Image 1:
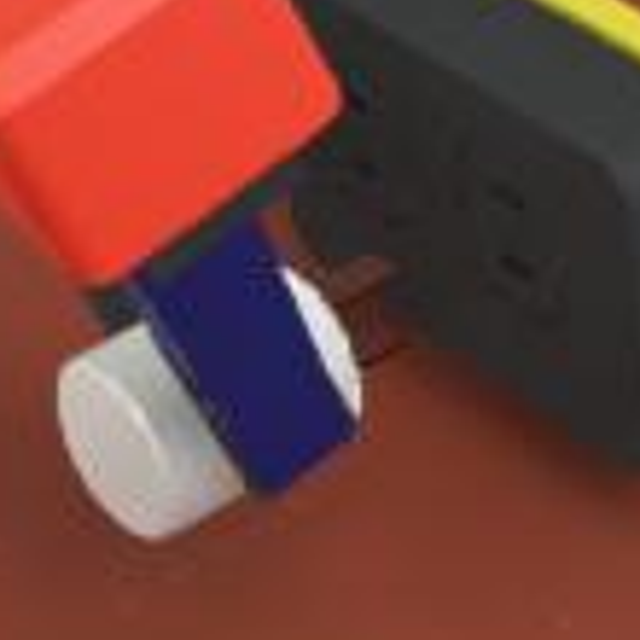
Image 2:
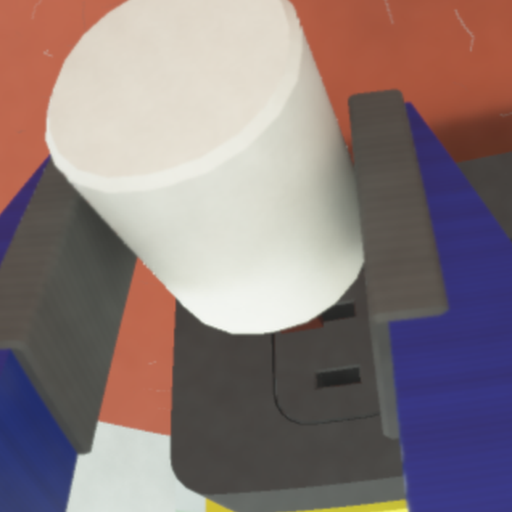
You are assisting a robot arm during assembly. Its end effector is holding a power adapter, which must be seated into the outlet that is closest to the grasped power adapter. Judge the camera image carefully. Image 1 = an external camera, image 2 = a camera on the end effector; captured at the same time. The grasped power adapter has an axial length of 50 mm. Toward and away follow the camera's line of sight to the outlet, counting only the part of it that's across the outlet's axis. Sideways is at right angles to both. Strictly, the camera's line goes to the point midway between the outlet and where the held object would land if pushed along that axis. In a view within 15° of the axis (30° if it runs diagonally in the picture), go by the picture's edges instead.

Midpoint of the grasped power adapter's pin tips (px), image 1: (391, 298)
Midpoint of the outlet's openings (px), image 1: (510, 233)
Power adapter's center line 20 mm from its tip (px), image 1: (282, 359)
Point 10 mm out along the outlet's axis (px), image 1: (458, 262)
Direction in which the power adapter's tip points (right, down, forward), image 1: [0.67, -0.38, 0.64]
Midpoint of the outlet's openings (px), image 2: (335, 343)
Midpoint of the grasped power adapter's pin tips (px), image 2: (301, 288)
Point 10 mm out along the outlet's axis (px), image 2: (321, 321)
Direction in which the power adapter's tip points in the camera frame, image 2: [0.27, 0.60, 0.75]
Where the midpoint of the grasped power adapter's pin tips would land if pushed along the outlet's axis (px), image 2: (334, 344)
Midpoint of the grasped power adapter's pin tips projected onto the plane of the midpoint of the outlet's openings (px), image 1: (510, 233)
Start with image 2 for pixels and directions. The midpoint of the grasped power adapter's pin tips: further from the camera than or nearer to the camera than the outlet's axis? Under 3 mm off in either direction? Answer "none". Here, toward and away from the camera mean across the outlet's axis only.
none
